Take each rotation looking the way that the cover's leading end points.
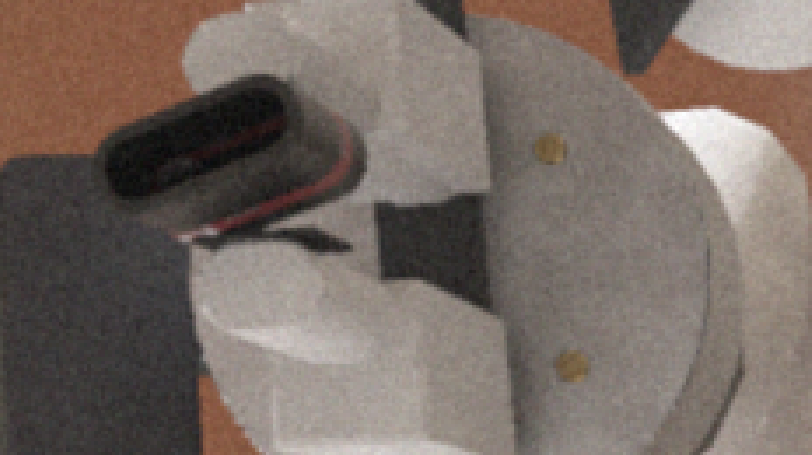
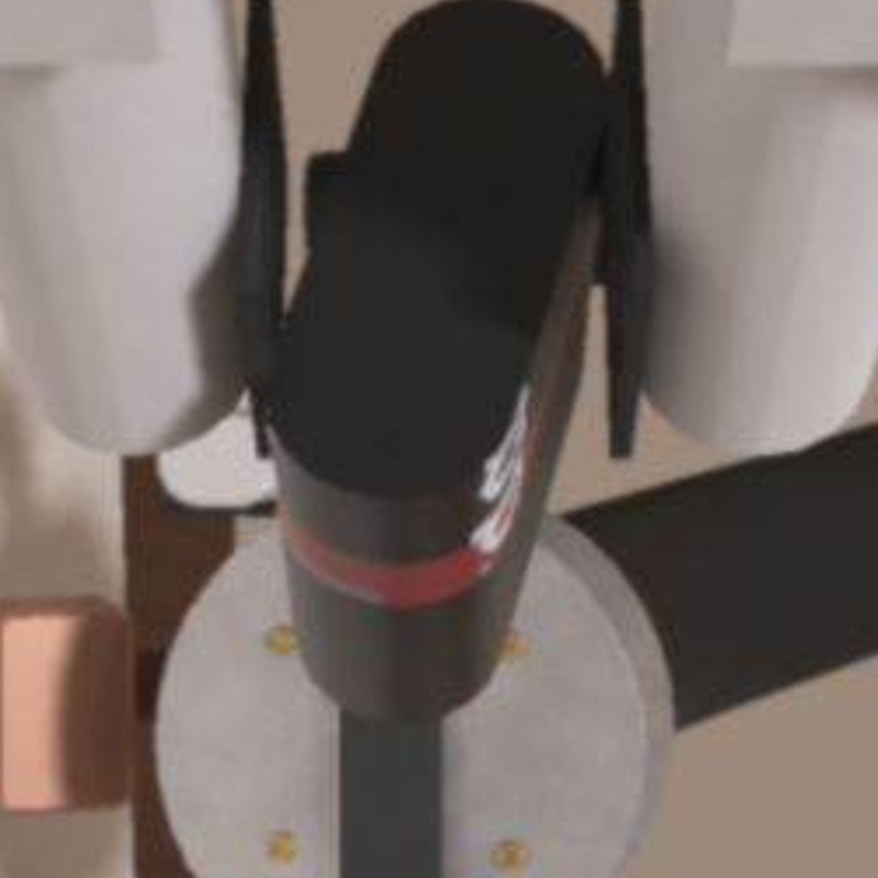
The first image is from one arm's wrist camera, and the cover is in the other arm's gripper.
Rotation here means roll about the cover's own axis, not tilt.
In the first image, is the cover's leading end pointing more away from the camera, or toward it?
toward
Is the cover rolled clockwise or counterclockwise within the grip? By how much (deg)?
clockwise, 16°
